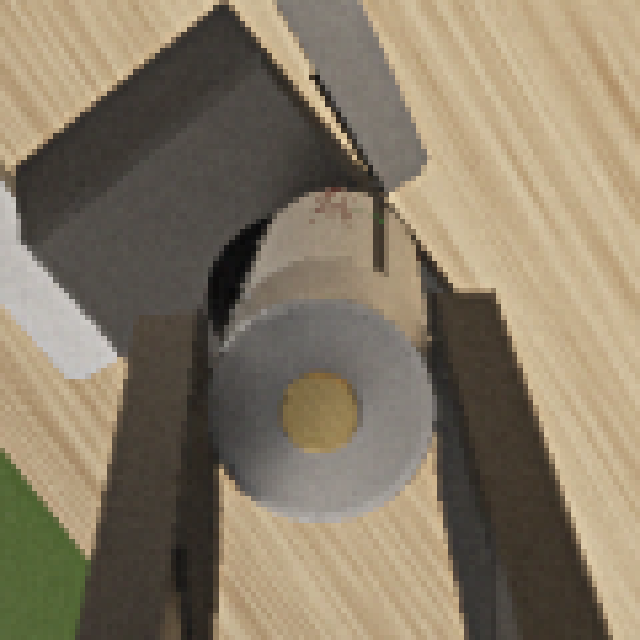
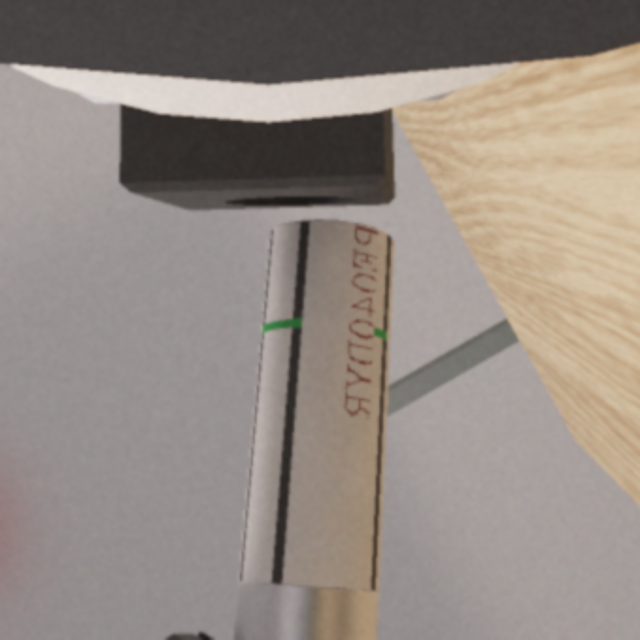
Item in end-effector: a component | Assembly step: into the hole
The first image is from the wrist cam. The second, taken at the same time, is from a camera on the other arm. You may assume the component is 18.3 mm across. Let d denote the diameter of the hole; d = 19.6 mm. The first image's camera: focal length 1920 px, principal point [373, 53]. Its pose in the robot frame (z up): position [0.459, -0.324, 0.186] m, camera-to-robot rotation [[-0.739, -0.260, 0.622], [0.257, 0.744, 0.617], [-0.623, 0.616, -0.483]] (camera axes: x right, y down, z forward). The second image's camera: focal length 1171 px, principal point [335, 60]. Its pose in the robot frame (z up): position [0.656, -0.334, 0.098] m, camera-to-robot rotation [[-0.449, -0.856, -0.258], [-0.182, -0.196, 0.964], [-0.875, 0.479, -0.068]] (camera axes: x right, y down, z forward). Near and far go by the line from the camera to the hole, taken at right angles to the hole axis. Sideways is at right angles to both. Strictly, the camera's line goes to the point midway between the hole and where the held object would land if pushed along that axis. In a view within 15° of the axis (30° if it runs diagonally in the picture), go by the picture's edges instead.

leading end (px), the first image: [337, 270]
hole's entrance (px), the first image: [290, 293]
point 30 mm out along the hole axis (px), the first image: [339, 392]
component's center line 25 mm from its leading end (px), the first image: [331, 312]
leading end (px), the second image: [332, 236]
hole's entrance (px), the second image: [291, 201]
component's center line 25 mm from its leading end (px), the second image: [320, 412]
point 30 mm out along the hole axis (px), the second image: [294, 410]
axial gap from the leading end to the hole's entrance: 0.0054 m
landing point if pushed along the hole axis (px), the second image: [331, 199]
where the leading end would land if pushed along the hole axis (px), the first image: [328, 255]
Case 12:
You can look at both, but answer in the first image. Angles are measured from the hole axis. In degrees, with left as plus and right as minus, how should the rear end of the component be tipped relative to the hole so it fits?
-6°
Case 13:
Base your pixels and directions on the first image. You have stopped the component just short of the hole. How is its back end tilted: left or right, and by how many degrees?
Left, 6°
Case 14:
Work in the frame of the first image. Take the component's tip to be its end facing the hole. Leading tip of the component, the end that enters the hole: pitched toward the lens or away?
Away
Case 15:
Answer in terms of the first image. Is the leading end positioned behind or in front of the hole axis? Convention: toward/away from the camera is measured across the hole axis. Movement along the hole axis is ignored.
in front
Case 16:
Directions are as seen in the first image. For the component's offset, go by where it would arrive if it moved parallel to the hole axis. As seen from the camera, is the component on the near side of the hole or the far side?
near
